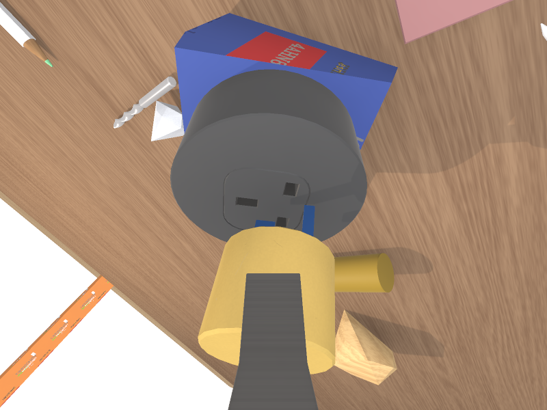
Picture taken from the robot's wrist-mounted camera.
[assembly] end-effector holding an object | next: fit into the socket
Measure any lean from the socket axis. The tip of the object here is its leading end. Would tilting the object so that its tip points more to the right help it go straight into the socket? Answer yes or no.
no

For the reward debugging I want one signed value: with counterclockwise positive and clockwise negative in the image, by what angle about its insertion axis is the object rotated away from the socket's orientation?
8.0°

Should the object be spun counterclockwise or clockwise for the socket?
Clockwise

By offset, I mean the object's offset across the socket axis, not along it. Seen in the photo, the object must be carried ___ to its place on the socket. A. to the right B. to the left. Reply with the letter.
B

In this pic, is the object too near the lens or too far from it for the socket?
Too far

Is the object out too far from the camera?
Yes
